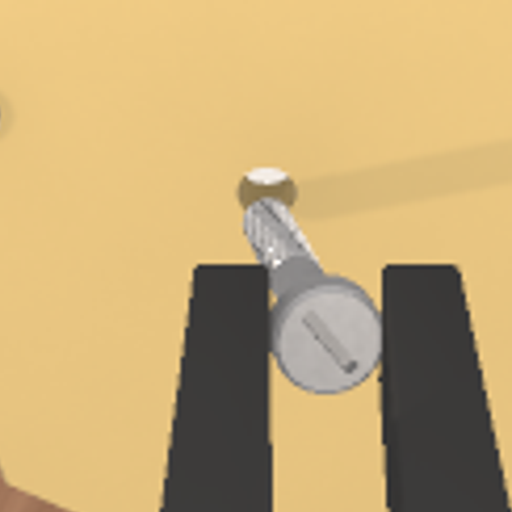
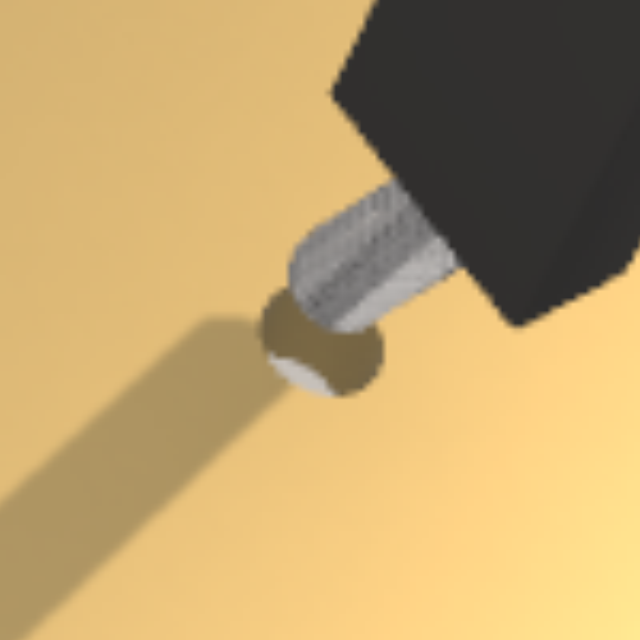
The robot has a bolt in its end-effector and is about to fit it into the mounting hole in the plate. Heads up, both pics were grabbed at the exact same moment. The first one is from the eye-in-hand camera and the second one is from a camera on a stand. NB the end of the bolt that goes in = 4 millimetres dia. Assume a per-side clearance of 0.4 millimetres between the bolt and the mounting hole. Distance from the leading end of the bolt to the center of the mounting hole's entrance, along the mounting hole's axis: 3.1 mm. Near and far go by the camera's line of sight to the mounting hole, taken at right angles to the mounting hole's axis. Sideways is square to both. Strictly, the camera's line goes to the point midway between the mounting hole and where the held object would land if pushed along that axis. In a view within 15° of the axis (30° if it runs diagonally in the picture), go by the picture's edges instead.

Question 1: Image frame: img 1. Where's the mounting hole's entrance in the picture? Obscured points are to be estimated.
(267, 193)
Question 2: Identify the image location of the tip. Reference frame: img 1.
(266, 221)
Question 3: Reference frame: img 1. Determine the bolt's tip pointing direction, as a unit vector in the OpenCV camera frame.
[-0.15, -0.23, 0.96]
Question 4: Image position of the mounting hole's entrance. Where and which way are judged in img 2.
(322, 339)
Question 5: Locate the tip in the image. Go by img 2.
(337, 279)
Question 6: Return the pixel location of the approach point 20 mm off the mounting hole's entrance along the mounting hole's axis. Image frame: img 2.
(498, 23)
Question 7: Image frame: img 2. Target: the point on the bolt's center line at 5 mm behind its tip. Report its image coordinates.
(388, 247)
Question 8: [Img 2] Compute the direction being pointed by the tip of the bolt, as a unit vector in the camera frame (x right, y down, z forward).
[-0.32, 0.40, 0.86]
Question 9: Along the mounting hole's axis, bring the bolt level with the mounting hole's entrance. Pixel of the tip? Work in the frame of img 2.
(311, 325)
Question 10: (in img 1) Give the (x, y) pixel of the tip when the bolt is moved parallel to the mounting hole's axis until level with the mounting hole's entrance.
(266, 200)
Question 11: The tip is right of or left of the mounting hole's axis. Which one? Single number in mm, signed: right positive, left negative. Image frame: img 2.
-1
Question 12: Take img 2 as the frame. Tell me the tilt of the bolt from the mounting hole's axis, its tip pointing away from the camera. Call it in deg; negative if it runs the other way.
16
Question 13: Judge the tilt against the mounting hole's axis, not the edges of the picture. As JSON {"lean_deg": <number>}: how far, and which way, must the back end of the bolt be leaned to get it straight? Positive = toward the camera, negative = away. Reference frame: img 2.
{"lean_deg": -16}
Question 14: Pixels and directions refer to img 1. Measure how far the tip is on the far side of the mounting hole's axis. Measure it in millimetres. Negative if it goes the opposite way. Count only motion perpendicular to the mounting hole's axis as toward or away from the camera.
1
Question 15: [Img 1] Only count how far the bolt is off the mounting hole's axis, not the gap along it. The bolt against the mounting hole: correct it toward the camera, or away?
toward the camera
